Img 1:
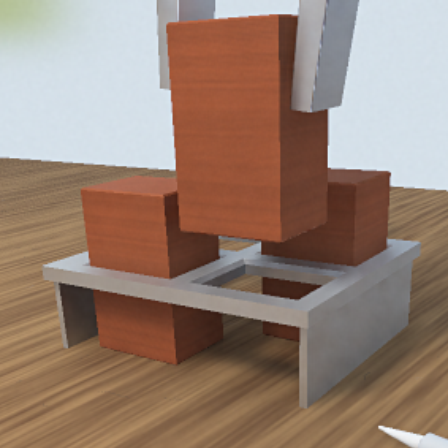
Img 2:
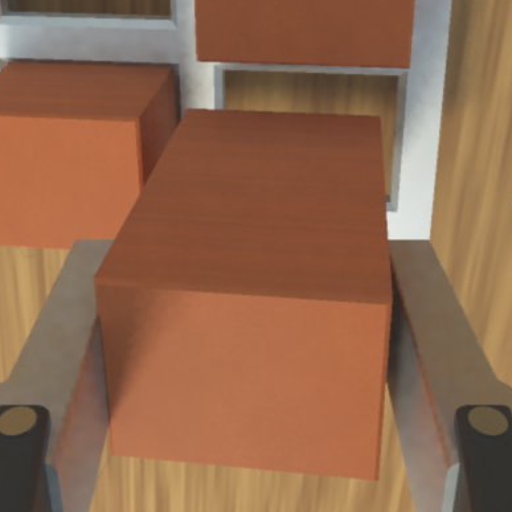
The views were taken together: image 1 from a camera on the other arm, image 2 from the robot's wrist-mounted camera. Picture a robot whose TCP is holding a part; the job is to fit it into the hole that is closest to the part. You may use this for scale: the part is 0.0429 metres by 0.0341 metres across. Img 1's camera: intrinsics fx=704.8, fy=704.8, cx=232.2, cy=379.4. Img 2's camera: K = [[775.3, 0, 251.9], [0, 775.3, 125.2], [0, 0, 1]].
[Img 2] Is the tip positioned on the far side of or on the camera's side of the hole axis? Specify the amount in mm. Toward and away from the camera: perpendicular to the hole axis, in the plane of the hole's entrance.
far side, 2.5 mm
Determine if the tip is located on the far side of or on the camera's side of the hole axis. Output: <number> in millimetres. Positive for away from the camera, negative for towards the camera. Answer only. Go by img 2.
2.5
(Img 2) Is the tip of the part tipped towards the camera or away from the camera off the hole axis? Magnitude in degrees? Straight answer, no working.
0 degrees
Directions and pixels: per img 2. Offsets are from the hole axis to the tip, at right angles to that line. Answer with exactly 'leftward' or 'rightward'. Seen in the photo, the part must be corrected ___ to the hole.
rightward
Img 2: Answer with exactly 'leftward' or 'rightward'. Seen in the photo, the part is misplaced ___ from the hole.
leftward
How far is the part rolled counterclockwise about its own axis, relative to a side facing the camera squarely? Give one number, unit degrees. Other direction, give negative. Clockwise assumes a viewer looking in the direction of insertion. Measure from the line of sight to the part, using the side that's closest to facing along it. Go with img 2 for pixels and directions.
10
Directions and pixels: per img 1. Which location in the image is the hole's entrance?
(268, 277)
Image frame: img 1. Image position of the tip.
(253, 227)
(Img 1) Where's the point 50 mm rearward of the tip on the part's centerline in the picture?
(250, 82)
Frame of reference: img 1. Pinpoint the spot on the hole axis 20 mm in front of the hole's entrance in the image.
(267, 224)
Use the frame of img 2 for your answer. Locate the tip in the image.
(282, 179)
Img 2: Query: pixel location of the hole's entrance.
(307, 140)
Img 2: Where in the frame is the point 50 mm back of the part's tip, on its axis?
(255, 308)
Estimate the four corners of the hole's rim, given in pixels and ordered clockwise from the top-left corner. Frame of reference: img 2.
(220, 71), (399, 78), (390, 205), (223, 196)
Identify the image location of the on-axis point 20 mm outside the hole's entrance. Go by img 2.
(302, 175)
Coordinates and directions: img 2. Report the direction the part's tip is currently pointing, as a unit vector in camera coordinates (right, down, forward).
[0.13, -0.38, 0.91]
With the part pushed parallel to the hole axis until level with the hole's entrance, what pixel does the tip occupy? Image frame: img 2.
(289, 145)
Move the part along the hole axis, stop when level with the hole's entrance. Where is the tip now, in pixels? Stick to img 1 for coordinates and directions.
(255, 276)
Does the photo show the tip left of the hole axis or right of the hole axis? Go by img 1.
left
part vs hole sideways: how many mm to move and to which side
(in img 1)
4.9 mm, right
